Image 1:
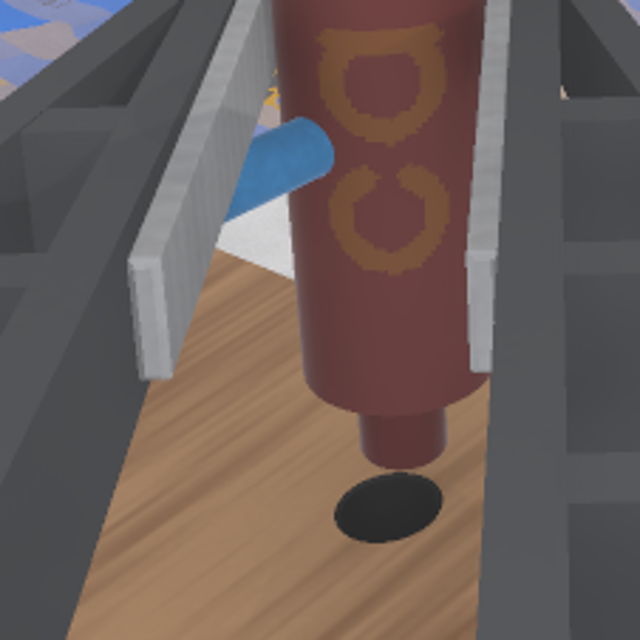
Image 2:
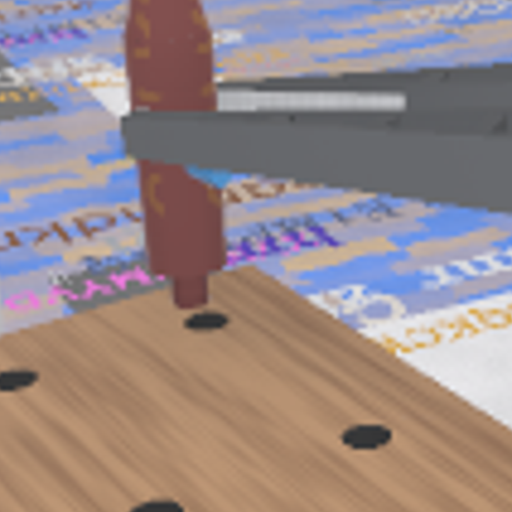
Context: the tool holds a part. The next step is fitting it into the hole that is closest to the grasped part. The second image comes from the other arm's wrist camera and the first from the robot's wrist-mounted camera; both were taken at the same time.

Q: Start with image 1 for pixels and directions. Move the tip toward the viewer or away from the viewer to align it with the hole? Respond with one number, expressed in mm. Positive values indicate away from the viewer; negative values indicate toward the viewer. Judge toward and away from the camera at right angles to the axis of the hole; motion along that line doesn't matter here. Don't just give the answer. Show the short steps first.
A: Image 1: tip at (404, 445), hole at (388, 506)
Image 2: tip at (191, 302), hole at (206, 321)
Let g be the gap along the axis, d the offset away from image 1's camera, and s the offset to the right in image 1
s ≈ 1.8 mm
In image 1 it looks 4.0 mm out along the axis: 0.8 g + 0.6 d = 4.0
In image 2 it looks -2.4 mm across the axis (right is positive): -0.97 d + 0.24 s = -2.4
Solving: g = 2.8 mm, d = 2.9 mm
Final answer: -2.9

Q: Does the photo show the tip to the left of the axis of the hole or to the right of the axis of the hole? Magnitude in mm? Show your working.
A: Tip at (404, 445), hole at (388, 506)
Gap along the axis ≈ 2.8 mm
Pushed straight in, it lands at (409, 477)
Its miss has a component of 24.9 px to the right
Scale that way ≈ 14.03 px/mm
Offset = 24.9 / 14.03 = 1.8 mm
Final answer: Right, 1.8 mm

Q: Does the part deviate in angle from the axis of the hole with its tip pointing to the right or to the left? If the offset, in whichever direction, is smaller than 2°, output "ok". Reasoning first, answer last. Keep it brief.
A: Tip at (404, 445)
30 mm back along its center line: (384, 62)
If it were straight, that would be at (344, 70)
The difference has a component of 40.5 px to the right
At about 15.09 px/mm, that's 40.5 / 15.09 = 2.7 mm
Its top leans asin(2.7 / 30) = 5° that way, so its tip points to the left
Final answer: Left

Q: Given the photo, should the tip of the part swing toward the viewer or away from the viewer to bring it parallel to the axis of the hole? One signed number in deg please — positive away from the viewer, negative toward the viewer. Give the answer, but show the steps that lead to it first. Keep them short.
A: If it were straight, the part would be seen about 55° from end-on
It's seen about 56° from end-on
Its top leans 56 - 55 = 1° away from the viewer, so its tip points toward the viewer
Final answer: 1

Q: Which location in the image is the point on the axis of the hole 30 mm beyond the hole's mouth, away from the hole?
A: (327, 131)

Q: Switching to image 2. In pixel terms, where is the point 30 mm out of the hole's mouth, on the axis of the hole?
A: (192, 160)

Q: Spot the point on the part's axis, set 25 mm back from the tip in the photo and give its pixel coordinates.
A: (179, 165)

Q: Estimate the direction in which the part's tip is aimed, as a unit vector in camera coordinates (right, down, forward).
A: [0.02, 0.95, 0.30]

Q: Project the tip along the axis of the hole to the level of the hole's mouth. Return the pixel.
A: (192, 317)

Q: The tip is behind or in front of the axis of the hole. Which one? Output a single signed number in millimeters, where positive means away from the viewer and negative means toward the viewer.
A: 2.4

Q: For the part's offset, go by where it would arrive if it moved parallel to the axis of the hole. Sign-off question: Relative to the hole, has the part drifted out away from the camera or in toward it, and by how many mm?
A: Out away from the camera, 2.4 mm
